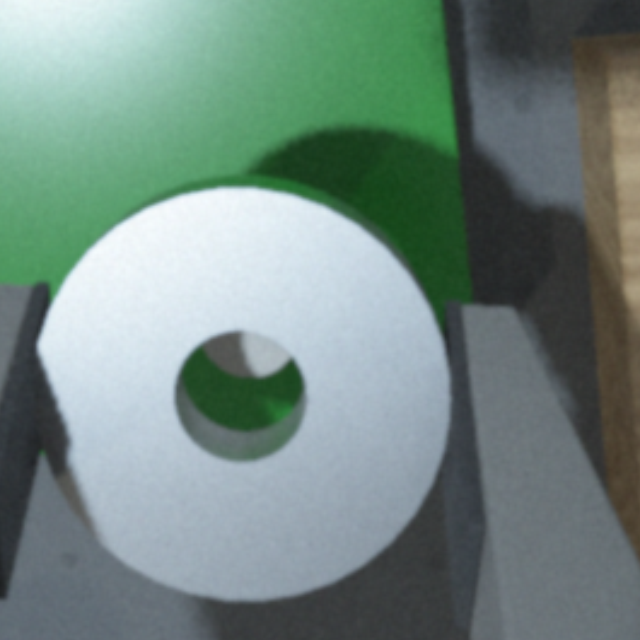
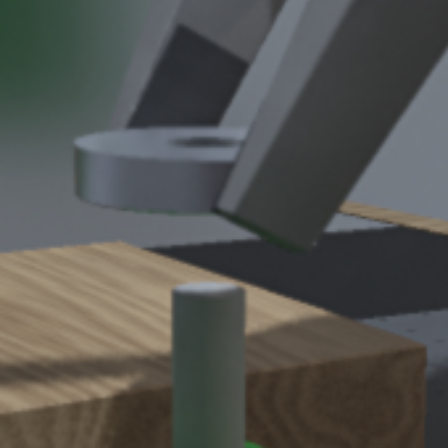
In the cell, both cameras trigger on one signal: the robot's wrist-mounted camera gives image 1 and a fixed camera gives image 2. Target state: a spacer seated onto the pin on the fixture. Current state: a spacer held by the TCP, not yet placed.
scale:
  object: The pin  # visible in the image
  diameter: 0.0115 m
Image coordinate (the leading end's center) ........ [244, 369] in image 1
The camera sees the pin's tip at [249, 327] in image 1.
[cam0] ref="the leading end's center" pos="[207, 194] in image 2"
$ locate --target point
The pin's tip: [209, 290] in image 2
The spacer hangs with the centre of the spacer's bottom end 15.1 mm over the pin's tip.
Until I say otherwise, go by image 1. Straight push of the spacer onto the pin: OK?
Yes. It's lined up and straight, so push it straight on.
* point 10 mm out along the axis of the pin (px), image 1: [244, 355]
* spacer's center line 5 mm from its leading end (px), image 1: [241, 386]
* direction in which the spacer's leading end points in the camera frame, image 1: [0.06, -0.04, 1.00]
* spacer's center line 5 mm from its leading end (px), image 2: [207, 161]
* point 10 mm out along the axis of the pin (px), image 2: [209, 226]
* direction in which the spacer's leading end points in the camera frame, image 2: [-0.02, 0.98, 0.19]
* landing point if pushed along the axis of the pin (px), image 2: [207, 289]
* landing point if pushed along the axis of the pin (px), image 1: [250, 326]
